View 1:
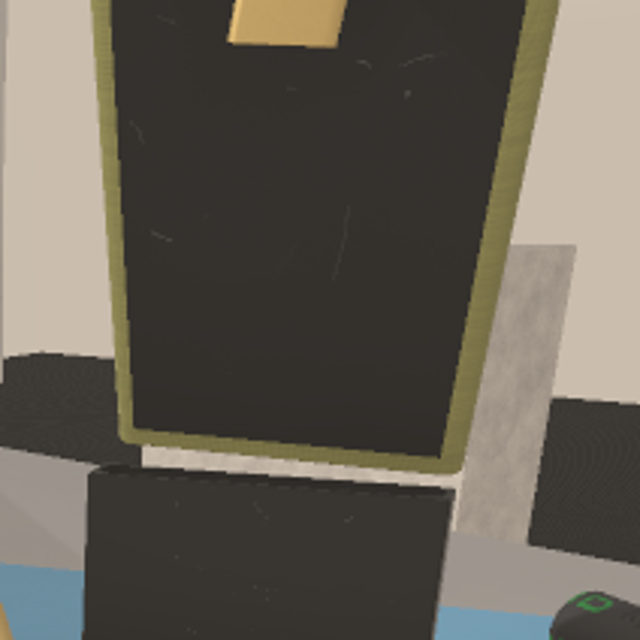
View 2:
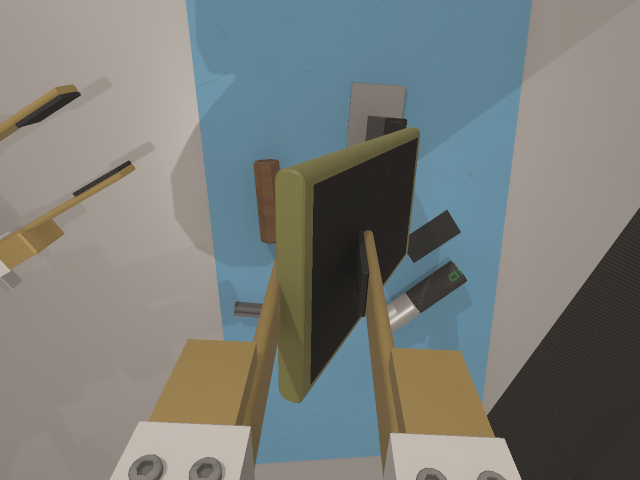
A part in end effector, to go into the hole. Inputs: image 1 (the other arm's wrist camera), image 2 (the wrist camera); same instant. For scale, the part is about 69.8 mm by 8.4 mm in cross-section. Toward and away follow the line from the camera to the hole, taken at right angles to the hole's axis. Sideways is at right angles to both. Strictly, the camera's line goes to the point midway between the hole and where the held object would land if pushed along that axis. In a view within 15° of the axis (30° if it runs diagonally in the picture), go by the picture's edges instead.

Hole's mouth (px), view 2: (388, 188)
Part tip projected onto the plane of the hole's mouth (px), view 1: (278, 472)
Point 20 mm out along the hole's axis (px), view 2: (397, 196)
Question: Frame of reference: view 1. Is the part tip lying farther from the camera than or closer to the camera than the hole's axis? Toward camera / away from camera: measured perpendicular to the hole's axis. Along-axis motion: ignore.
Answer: Farther
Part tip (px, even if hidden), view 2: (405, 195)
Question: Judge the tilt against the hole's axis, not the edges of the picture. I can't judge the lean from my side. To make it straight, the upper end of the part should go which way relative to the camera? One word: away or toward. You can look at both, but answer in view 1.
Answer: away
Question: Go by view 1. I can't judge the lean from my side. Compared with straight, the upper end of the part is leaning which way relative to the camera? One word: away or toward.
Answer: toward
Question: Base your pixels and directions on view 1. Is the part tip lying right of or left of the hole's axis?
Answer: Right
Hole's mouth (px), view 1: (260, 479)
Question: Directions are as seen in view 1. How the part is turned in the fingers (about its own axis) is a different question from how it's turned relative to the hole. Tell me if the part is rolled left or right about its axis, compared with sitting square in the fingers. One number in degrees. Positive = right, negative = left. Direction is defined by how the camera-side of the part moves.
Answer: 0
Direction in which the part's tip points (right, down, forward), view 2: [0.43, -0.32, 0.85]
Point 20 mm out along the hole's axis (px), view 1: (268, 385)
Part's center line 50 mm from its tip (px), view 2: (376, 221)
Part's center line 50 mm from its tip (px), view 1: (293, 241)
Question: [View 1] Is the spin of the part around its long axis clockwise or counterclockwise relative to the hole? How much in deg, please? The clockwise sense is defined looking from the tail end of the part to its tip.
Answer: Counterclockwise, 2°
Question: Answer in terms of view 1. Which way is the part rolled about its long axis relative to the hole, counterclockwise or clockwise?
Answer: Counterclockwise
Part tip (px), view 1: (280, 448)
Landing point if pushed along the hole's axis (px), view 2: (403, 193)
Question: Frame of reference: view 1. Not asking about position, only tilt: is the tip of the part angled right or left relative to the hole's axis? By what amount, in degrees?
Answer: Right, 2°
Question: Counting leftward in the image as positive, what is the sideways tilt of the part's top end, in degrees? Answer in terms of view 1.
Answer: 2°
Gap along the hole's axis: 5.3 mm
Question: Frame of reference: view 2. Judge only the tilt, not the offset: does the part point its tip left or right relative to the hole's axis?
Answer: Right
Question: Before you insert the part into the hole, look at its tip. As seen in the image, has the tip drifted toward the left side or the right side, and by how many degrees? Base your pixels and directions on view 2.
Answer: The right side, 29 degrees
